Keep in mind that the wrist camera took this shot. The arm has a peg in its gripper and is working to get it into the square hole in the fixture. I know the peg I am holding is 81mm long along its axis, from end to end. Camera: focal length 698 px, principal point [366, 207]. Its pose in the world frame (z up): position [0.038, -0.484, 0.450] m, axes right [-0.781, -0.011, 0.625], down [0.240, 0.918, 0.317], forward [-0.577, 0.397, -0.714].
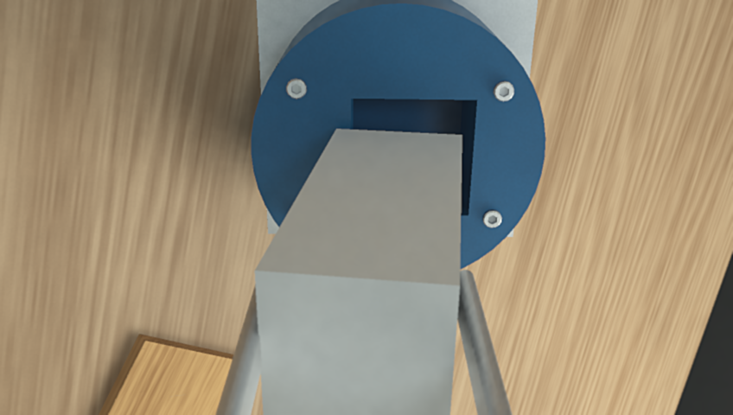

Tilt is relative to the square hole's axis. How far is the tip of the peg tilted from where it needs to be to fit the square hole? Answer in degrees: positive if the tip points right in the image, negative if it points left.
+7°
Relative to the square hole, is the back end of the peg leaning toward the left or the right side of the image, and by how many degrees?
Toward the left side, 7 degrees
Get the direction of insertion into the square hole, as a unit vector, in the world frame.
[-0.63, 0.00, -0.78]
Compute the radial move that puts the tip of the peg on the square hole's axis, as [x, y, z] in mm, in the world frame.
[-3.3, -7.3, 2.6]
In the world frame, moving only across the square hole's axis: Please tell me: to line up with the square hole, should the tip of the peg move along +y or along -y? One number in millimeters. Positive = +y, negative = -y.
-7.3
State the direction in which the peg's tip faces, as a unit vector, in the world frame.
[-0.72, 0.00, -0.69]
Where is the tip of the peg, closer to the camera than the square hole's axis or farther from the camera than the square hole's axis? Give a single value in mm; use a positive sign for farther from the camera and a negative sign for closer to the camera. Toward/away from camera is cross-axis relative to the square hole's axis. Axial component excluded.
6.6
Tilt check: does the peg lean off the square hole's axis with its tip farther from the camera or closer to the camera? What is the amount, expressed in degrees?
farther, 1°
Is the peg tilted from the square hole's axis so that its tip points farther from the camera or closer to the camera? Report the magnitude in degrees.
farther, 1°
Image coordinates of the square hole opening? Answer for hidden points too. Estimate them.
[411, 159]
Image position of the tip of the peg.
[396, 190]
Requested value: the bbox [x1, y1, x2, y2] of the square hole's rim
[350, 98, 477, 215]
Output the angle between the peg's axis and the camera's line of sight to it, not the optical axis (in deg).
22°
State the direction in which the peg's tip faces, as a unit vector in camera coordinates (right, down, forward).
[0.13, -0.39, 0.91]
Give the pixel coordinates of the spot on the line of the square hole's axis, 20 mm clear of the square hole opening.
[415, 184]
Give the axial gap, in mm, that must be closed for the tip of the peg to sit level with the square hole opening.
5.6 mm
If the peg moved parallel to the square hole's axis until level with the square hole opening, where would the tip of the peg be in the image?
[396, 182]
